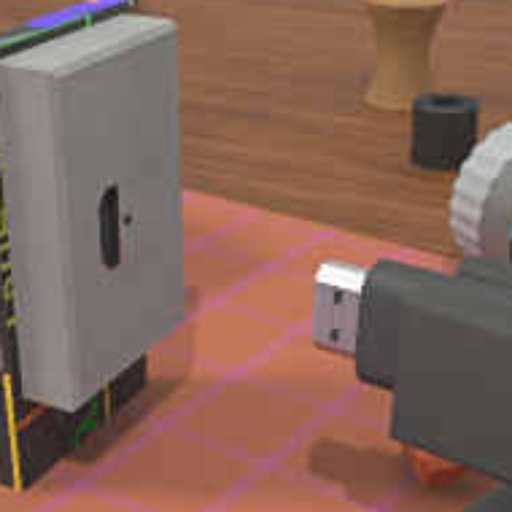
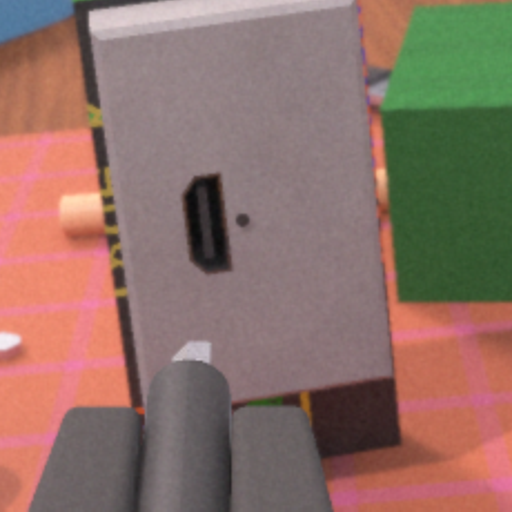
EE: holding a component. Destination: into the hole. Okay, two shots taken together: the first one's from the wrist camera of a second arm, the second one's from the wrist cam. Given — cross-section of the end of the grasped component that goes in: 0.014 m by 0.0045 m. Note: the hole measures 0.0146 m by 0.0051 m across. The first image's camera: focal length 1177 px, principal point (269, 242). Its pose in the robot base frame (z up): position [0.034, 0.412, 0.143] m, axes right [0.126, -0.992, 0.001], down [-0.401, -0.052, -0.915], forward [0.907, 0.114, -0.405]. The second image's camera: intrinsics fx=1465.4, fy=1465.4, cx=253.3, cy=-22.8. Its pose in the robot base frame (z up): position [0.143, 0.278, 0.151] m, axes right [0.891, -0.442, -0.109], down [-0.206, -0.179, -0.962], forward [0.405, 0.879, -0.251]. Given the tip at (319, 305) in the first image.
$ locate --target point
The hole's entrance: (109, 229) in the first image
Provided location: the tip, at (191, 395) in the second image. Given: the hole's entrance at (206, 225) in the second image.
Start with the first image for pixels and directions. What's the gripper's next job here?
Tilt the component's tail end 2.8 degrees toward the top of the picture and 5.7 degrees further from the camera, pivoting on its tip. Turn it 6.7 degrees anticlockwise, as seen from its tail end. Shift the component 5 mm toward the top of the picture and 4 mm further from the camera. Then slide it straight in.
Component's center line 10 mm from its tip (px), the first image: (376, 321)
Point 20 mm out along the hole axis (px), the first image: (211, 251)
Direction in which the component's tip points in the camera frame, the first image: [-0.84, -0.22, 0.50]
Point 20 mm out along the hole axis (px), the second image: (220, 285)
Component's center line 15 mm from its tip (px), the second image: (187, 467)
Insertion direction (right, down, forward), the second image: [-0.12, -0.24, 0.96]
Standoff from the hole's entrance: 42 mm
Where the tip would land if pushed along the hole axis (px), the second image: (167, 246)
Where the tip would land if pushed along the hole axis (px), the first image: (91, 254)
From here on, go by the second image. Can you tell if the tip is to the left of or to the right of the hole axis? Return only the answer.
Left
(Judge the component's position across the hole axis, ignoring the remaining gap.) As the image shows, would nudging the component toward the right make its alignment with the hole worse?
No
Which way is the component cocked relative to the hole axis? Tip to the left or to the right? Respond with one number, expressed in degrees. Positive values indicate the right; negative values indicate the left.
6.3
